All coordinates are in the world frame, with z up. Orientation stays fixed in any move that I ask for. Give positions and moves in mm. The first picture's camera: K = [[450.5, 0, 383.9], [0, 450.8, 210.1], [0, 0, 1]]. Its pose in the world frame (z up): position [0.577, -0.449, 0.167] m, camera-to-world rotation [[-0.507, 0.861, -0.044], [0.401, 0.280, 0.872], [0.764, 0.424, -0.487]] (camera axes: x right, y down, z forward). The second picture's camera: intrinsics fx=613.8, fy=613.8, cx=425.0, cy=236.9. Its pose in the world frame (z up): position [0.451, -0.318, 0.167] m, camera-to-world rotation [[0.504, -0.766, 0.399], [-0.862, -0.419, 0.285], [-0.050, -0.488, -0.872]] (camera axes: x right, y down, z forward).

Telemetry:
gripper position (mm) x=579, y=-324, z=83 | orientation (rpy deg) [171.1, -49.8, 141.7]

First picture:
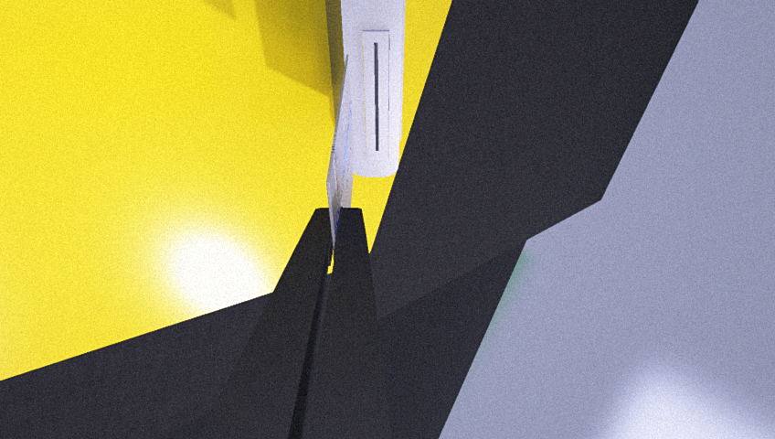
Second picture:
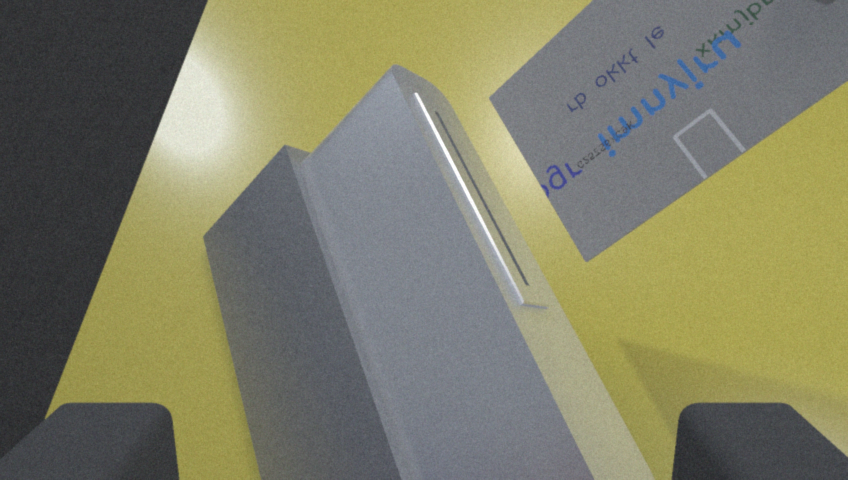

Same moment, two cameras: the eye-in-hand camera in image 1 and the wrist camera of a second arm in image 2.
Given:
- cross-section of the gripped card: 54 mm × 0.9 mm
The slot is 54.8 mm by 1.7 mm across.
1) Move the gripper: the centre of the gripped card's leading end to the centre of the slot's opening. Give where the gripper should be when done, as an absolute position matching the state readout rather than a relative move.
x=567, y=-315, z=85

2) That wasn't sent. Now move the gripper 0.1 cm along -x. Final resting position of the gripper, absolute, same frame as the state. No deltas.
x=578, y=-324, z=83

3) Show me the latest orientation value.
[171.1, -49.8, 141.7]
